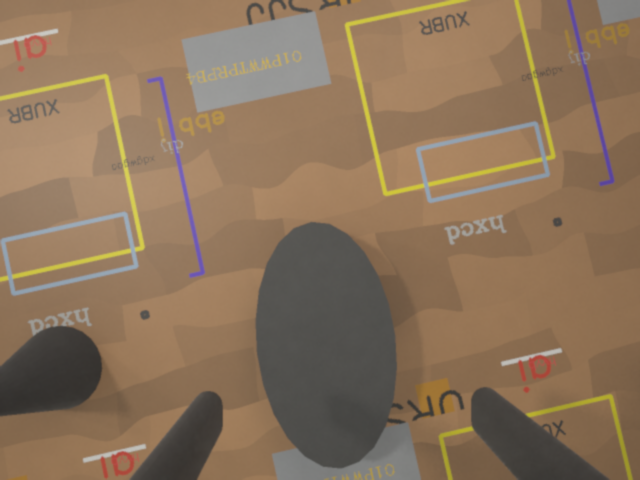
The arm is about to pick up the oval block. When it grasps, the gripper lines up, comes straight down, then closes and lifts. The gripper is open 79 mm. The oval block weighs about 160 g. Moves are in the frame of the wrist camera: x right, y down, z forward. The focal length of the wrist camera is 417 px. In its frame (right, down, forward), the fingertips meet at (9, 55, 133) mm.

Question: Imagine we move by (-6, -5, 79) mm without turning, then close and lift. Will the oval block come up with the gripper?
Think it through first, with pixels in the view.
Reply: Open fingertips: (246, 339) and (401, 337)
Their height above the table: 14 mm
Way in: clear.
The fingers overlap it by 14 mm from their tips.
Width at the pads: 65 mm
Once gripped, the pads press on it head-on.
Weight: about 160 g
Center of mass: (325, 338), 0 mm horizontally from the middle of where it's gripped
The pads can hold that.
Answer: Yes
